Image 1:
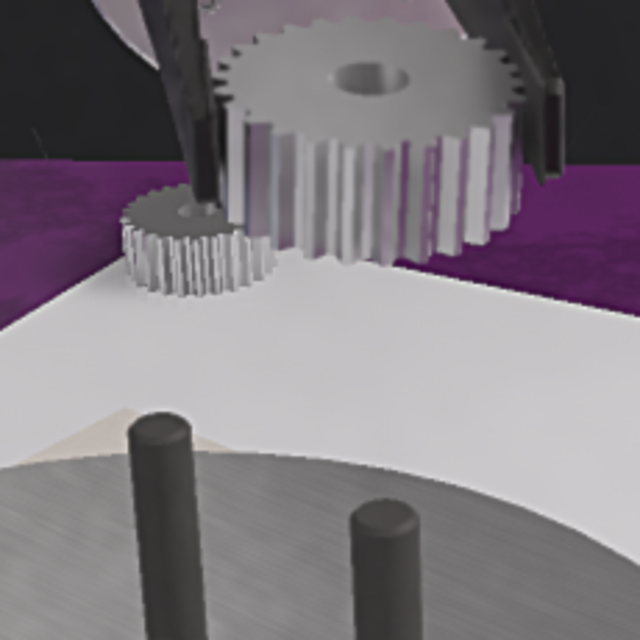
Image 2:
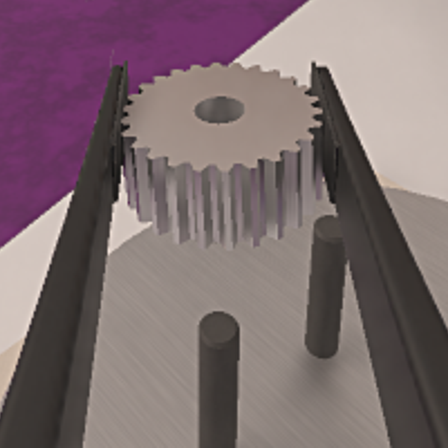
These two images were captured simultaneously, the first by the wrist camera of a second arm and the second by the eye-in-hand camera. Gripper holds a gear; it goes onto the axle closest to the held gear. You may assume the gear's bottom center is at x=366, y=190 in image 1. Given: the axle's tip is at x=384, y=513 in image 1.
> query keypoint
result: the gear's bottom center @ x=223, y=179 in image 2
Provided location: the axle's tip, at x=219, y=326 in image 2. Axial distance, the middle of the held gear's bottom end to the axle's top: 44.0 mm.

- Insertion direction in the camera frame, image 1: [0.04, 0.91, 0.41]

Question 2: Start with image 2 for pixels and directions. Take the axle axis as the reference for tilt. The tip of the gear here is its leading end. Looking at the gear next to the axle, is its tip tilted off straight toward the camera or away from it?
Its tip is tilted off toward the camera.
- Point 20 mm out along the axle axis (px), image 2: x=220, y=258
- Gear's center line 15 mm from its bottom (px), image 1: x=370, y=80
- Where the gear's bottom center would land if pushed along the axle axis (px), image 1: x=379, y=499

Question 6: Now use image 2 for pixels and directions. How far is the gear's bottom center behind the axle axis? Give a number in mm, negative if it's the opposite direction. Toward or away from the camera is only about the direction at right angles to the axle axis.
-3.7
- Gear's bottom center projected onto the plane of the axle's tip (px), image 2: x=220, y=342
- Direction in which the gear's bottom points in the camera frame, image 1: [-0.02, 0.87, 0.50]
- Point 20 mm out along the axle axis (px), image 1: x=378, y=376
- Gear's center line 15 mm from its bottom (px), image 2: x=219, y=110

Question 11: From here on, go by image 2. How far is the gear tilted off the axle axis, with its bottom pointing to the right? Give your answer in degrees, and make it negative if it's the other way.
3.4

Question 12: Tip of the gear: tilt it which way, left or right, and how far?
3.4° to the left

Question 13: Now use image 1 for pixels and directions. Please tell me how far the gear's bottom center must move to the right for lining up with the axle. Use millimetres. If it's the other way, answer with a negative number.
0.6

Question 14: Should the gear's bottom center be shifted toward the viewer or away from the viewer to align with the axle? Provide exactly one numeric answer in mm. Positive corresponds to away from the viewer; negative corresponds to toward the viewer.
-3.7

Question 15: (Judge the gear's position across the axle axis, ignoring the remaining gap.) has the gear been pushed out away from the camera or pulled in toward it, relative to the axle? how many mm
pushed out away from the camera, 3.7 mm

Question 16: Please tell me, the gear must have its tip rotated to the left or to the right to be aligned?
To the right.

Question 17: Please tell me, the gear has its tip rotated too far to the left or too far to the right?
Too far to the left.
